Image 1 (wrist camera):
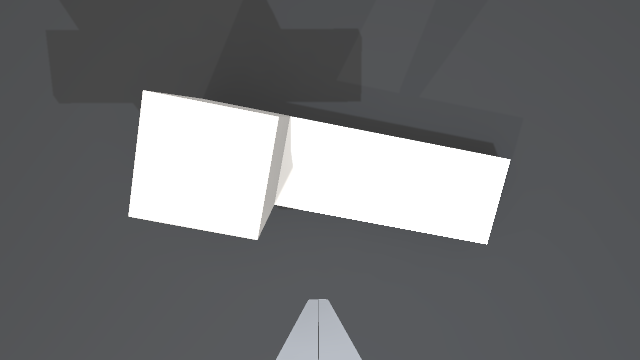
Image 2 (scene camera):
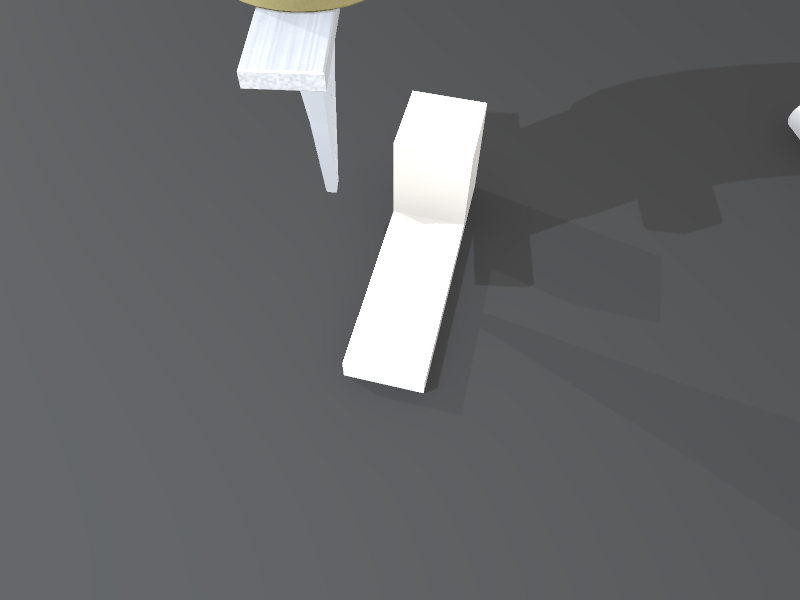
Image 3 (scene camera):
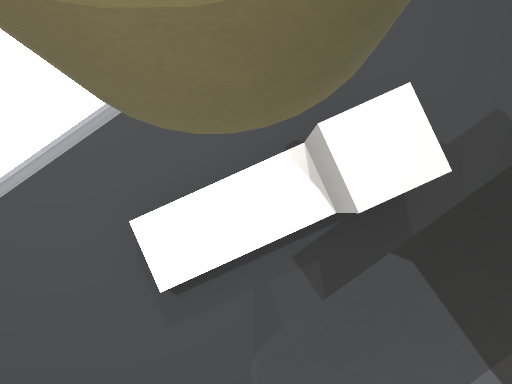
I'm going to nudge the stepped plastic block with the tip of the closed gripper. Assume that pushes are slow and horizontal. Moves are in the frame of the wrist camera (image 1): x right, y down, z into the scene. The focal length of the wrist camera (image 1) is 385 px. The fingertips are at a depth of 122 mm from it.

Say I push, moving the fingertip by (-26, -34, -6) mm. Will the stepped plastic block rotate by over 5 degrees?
Yes.

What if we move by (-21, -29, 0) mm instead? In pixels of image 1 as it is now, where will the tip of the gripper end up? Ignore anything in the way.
(251, 212)

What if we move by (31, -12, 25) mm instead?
(399, 252)
